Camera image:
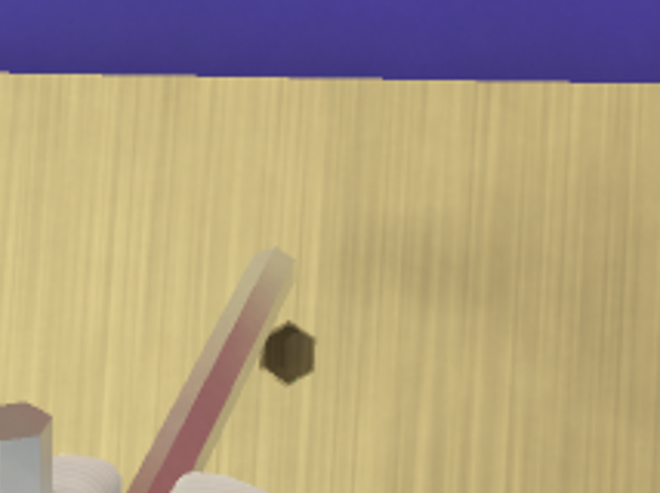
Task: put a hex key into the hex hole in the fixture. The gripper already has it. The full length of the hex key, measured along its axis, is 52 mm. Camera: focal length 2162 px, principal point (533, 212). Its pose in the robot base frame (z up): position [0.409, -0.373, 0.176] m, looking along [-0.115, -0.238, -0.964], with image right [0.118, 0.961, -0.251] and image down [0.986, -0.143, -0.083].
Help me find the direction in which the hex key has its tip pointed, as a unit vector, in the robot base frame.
[-0.50, -0.05, -0.87]
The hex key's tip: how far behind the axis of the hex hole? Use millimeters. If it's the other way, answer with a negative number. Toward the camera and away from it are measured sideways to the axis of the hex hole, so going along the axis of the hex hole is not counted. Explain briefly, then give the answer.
Tip at (274, 266), hex hole at (287, 353)
Gap along the axis ≈ 6.3 mm
Pushed straight in, it lands at (309, 272)
Its miss has a component of 12.5 px toward the viewer
Scale that way ≈ 13.95 px/mm
Offset = 12.5 / 13.95 = 0.9 mm
Answer: -0.9
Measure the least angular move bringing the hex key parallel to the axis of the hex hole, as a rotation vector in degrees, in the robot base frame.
[3, -30, 0]
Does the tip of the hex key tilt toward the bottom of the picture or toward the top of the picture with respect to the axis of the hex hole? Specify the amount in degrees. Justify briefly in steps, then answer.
Tip at (274, 266)
20 mm back along its center line: (196, 421)
If it were straight, that would be at (142, 245)
The difference has a component of 169.5 px toward the bottom of the picture
At about 17.93 px/mm, that's 169.5 / 17.93 = 9.5 mm
Its rear end leans asin(9.5 / 20) = 28° that way, so its tip points toward the top of the picture
Answer: up, 28°
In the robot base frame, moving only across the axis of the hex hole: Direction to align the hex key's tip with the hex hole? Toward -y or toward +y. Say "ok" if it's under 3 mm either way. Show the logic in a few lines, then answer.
Move toward the bottom of the picture ≈ 5.6 mm, along [0.97, -0.23, 0.00]
Move away from the viewer ≈ 0.9 mm, along [-0.23, -0.97, 0.00]
y: 5.6 × -0.23 + 0.9 × -0.97 = -2.2 mm
Answer: ok
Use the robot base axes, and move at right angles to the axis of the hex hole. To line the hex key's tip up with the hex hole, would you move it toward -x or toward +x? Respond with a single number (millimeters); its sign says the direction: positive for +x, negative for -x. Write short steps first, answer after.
Move toward the bottom of the picture ≈ 5.6 mm, along [0.97, -0.23, 0.00]
Move away from the viewer ≈ 0.9 mm, along [-0.23, -0.97, 0.00]
x: 5.6 × 0.97 + 0.9 × -0.23 = 5.2 mm
Answer: +5.2
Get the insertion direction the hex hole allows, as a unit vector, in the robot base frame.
[0.00, 0.00, -1.00]
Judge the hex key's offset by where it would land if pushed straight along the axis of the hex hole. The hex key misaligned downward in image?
No
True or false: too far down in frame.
False
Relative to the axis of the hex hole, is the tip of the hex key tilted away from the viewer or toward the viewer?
away
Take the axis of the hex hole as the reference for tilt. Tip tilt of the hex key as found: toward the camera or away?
As found, the tip is tilted 11° away from the camera.
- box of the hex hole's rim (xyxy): [262, 325, 312, 381]
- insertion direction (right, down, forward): [0.25, 0.08, 0.96]
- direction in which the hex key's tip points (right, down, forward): [0.11, -0.41, 0.90]
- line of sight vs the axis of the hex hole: 21°
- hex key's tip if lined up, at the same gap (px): (251, 351)
